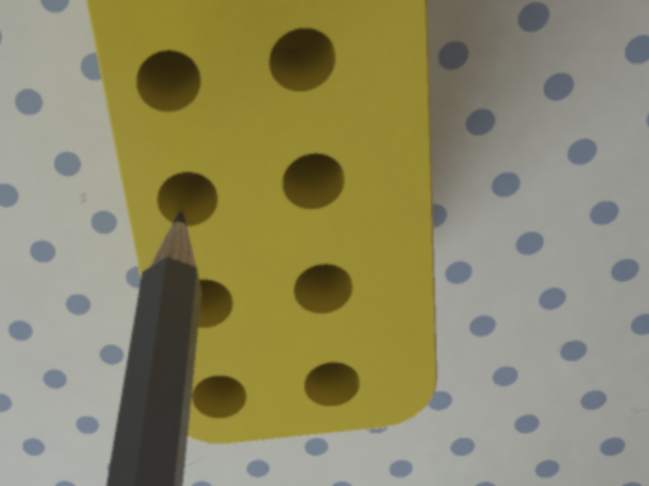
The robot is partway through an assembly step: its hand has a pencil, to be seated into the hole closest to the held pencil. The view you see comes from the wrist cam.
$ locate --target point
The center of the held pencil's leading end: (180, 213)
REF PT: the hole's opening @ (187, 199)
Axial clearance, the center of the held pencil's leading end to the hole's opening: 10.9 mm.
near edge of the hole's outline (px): (187, 171)
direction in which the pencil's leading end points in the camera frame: [0.13, -0.64, 0.75]
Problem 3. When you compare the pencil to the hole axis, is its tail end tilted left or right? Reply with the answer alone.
left
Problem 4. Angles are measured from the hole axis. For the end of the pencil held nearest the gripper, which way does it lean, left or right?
left
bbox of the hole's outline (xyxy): [156, 171, 218, 226]
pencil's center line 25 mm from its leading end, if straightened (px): (180, 285)
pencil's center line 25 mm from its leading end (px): (169, 300)
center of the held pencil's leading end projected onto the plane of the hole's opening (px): (181, 186)
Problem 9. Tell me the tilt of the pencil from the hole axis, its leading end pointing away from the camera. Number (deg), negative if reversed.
-7
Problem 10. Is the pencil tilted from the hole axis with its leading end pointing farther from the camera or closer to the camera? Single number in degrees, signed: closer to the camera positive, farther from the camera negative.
7
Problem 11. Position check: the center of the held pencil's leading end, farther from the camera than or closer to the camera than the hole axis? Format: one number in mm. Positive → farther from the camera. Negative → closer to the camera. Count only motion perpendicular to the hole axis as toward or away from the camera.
-2.7
